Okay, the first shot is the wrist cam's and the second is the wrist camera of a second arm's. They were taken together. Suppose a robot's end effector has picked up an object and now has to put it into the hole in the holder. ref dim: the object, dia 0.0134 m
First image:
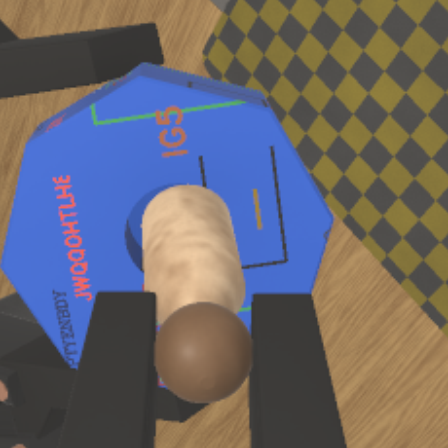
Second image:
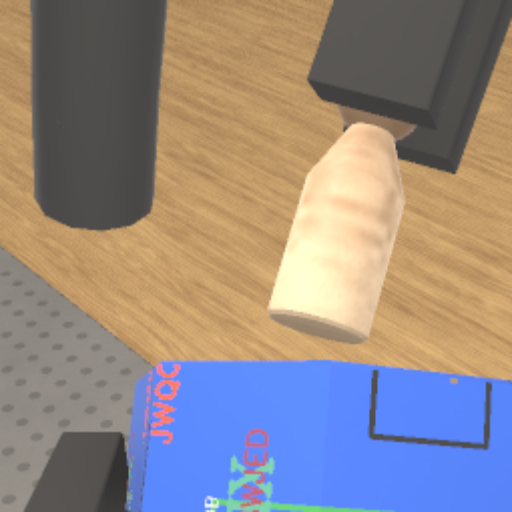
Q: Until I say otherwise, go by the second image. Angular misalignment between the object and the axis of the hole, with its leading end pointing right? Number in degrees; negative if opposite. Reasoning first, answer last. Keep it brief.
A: Leading end at [316, 329]
20 mm back along its center line: [357, 185]
If it were straight, that would be at [327, 180]
The difference has a component of 29.7 px right
At about 7.58 px/mm, that's 29.7 / 7.58 = 3.9 mm
Its back end leans asin(3.9 / 20) = 11° that way, so its leading end points left
Final answer: -11
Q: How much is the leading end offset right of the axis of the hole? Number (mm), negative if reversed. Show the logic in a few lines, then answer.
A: Leading end at [316, 329], hole at [344, 392]
Gap along the axis ≈ 8.2 mm
Pushed straight in, it lands at [311, 392]
Its miss has a component of 33.0 px left
Scale that way ≈ 7.97 px/mm
Offset = 33.0 / 7.97 = 4.1 mm
Final answer: -4.1
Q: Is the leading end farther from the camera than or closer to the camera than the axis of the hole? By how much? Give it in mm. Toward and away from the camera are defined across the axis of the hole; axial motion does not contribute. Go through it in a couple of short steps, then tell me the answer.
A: The second image: leading end at [316, 329], hole at [344, 392]
The first image: leading end at [186, 223], hole at [178, 235]
Let g be the gap along the axis, d the offset away from the second image's camera, and s the offset to the right in the second image
s ≈ -4.1 mm
In the second image it looks 7.9 mm out along the axis: 0.99 g - 0.11 d = 7.9
In the first image it looks 1.2 mm across the axis (right is positive): 0.97 d + 0.23 s = 1.2
Solving: g = 8.2 mm, d = 2.2 mm
Final answer: 2.2 mm farther
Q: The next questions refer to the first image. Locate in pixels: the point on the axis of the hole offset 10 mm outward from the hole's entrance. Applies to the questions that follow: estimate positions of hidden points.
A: [179, 256]
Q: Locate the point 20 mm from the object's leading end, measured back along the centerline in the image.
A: [195, 295]
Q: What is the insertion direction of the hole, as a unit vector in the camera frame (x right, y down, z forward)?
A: [-0.03, -0.28, 0.96]
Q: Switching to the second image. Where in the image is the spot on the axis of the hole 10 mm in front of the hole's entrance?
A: [350, 314]
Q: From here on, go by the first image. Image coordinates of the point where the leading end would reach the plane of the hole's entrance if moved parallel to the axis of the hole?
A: [185, 207]
